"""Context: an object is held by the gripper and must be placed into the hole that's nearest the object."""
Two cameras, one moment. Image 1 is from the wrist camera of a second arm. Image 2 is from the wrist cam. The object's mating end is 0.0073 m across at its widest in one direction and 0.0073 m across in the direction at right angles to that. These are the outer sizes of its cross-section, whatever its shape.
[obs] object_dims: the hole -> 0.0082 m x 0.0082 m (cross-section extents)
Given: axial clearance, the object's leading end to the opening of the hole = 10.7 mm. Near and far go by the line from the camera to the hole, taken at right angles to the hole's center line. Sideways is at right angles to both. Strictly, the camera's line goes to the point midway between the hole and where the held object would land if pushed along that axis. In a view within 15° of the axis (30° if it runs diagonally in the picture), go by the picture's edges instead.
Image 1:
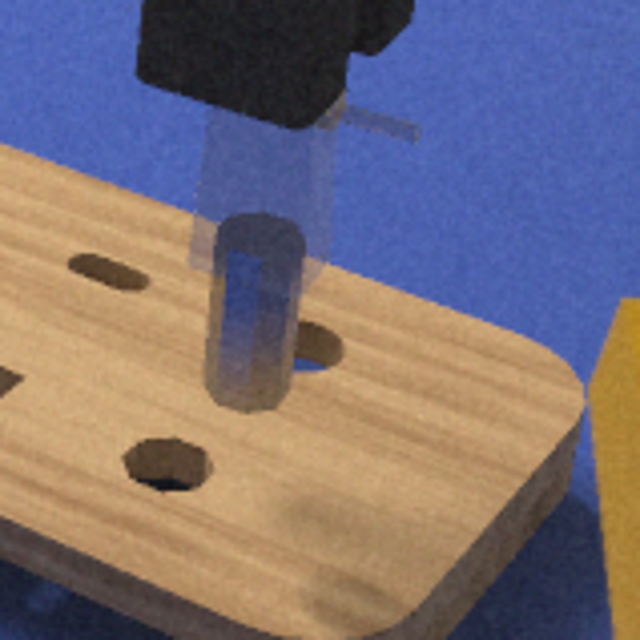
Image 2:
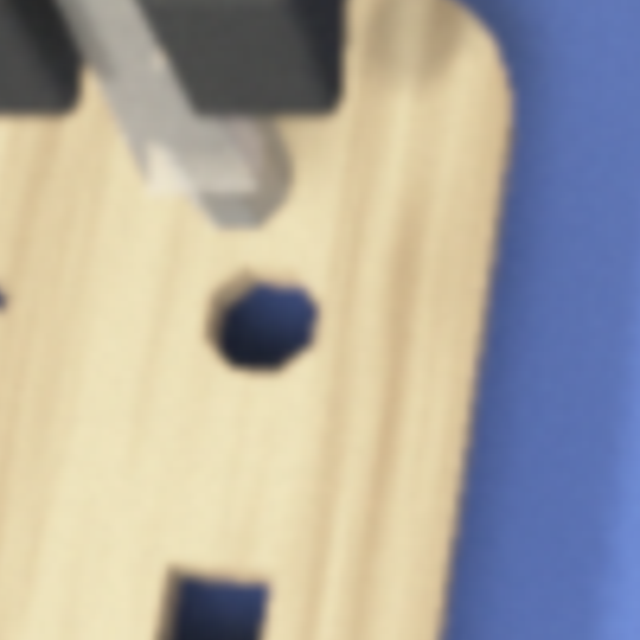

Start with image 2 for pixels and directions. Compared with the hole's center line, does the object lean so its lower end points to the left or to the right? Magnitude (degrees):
0°

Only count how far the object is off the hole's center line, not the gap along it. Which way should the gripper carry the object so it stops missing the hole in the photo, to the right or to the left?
It should carry it to the left.

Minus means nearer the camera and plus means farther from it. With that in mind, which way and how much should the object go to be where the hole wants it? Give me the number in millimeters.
-5.8 mm

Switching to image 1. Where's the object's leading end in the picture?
(245, 390)

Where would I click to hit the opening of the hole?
(168, 464)

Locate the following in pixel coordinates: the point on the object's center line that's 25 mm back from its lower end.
(269, 147)

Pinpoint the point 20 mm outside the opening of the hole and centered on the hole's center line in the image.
(184, 279)

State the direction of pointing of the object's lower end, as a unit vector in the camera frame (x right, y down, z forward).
[-0.05, 0.90, 0.44]

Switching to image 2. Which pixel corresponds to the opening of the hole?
(262, 319)

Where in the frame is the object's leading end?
(241, 182)

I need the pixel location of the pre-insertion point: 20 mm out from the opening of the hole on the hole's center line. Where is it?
(211, 233)

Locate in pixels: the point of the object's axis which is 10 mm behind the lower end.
(216, 134)

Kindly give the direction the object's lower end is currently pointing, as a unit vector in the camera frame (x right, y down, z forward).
[-0.01, 0.36, 0.93]

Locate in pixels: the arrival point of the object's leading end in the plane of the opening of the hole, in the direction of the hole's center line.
(267, 230)

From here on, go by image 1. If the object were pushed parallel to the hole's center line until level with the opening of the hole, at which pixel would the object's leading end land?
(235, 487)

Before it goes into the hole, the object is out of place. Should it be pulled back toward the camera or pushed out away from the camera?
Pushed out

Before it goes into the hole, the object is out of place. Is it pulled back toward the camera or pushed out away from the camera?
Pulled back
